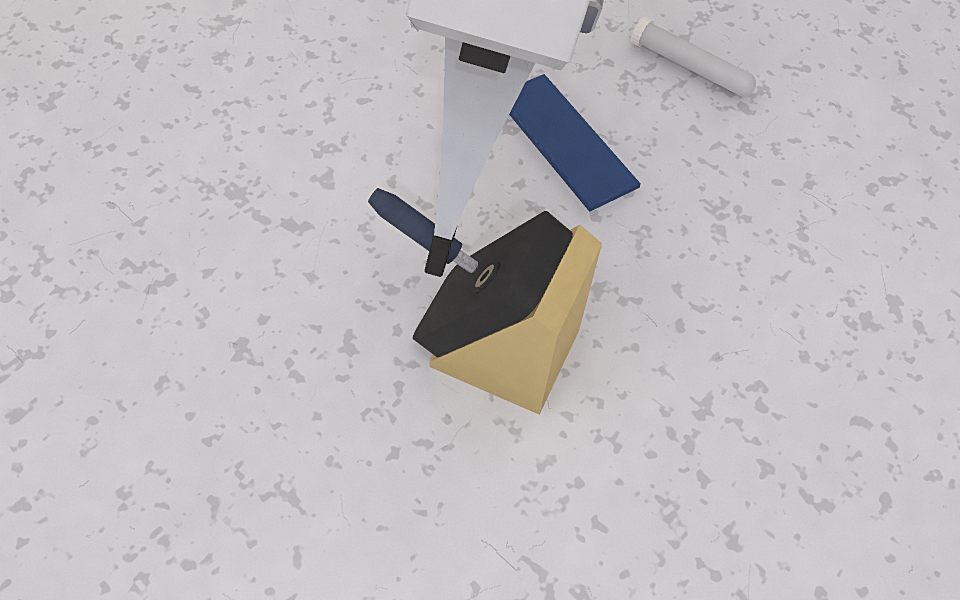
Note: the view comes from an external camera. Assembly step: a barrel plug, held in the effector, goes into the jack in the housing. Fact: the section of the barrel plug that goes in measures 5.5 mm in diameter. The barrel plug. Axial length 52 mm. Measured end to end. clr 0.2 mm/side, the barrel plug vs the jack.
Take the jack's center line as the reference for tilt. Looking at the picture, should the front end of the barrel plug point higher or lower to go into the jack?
lower

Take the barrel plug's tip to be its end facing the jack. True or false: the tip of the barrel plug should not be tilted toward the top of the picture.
True

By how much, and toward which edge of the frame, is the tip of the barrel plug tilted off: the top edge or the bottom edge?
3° toward the top edge
